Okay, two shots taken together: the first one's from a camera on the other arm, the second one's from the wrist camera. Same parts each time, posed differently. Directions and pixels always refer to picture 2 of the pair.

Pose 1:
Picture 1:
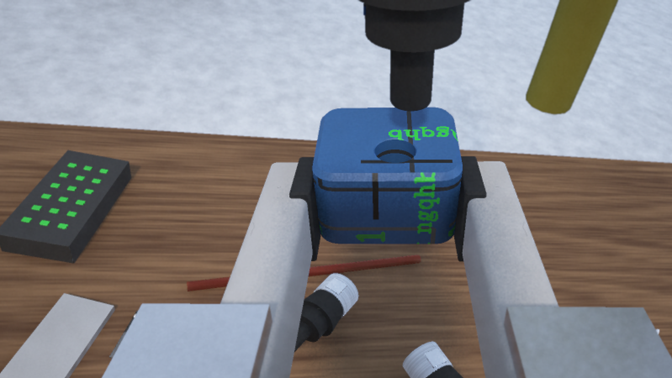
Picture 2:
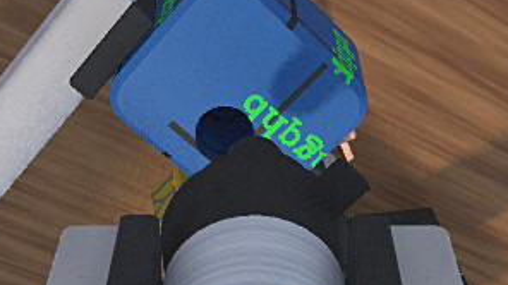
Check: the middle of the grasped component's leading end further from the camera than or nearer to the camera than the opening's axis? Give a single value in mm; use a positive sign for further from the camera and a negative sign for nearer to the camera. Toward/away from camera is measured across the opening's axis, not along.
-0.5
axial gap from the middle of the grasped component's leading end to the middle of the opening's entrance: 11.2 mm

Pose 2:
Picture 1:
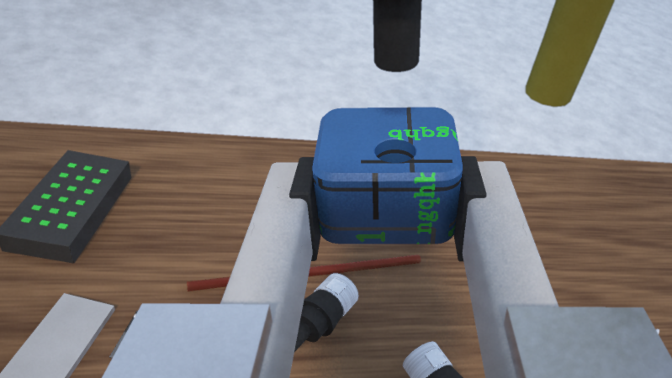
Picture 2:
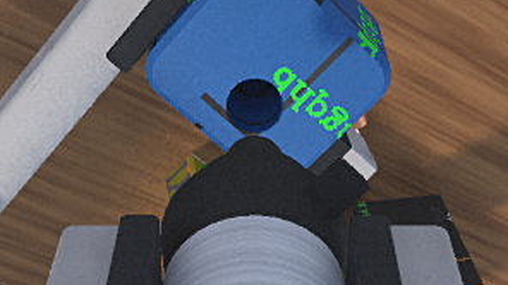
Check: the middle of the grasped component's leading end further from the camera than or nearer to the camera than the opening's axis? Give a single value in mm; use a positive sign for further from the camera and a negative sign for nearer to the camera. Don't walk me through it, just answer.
0.0
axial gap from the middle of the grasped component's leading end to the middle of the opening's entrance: 22.6 mm

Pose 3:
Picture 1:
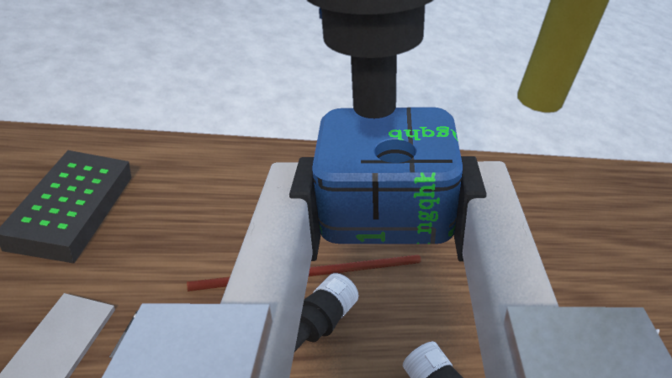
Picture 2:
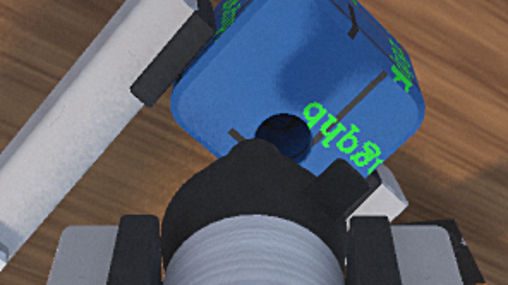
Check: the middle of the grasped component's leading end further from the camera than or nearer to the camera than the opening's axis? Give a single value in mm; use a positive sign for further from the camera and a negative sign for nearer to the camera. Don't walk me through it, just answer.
-1.9
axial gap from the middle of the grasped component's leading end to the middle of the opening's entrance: 12.9 mm
